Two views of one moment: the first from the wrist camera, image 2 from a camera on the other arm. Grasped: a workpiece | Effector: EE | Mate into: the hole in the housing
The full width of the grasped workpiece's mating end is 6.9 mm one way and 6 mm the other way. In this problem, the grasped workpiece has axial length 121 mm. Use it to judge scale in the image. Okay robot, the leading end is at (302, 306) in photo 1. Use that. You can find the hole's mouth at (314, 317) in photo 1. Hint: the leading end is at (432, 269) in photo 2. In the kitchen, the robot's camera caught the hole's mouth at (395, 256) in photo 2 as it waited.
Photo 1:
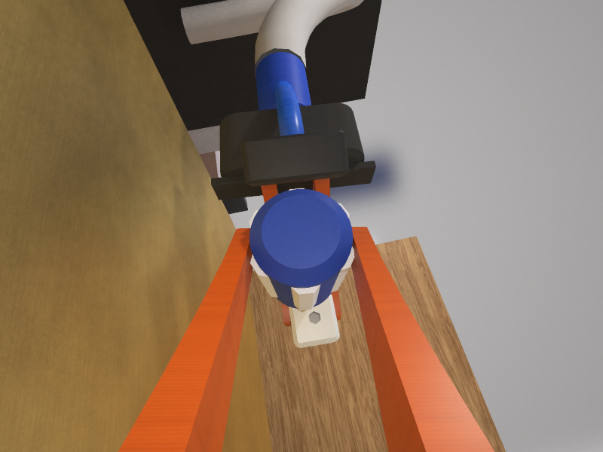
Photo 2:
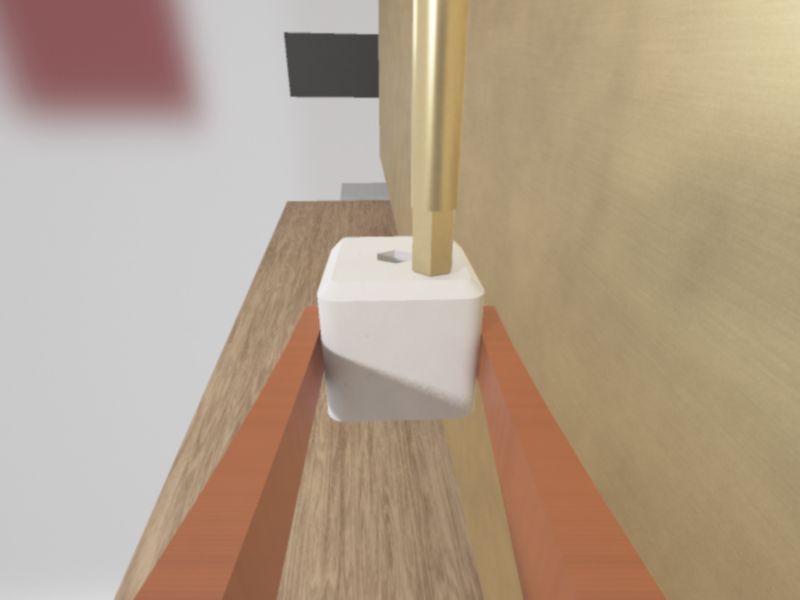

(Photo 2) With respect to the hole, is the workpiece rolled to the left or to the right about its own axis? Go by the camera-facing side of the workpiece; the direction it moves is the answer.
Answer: left
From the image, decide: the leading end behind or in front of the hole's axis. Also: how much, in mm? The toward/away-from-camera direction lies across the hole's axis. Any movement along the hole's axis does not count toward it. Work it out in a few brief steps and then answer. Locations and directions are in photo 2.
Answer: Leading end at (432, 269), hole at (395, 256)
Gap along the axis ≈ 0.2 mm
Pushed straight in, it lands at (432, 270)
Its miss has a component of 14.1 px toward the viewer
Scale that way ≈ 2.09 px/mm
Offset = 14.1 / 2.09 = 6.7 mm
=> in front, 6.7 mm
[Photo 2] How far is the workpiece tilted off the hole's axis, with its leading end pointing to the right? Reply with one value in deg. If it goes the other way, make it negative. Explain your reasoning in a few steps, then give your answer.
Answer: Leading end at (432, 269)
30 mm back along its center line: (439, 49)
If it were straight, that would be at (439, 49)
The difference has a component of 0.0 px to the left
At about 7.88 px/mm, that's 0.0 / 7.88 = 0.0 mm
Its back end leans asin(0.0 / 30) = 0° that way
=> 0
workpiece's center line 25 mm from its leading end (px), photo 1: (302, 299)
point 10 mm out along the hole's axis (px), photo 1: (315, 315)
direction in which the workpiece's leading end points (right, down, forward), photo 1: [0.01, 0.37, 0.93]
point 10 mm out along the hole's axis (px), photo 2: (394, 197)
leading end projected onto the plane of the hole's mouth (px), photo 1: (302, 306)
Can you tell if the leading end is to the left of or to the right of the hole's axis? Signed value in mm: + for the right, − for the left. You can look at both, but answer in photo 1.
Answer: -6.7
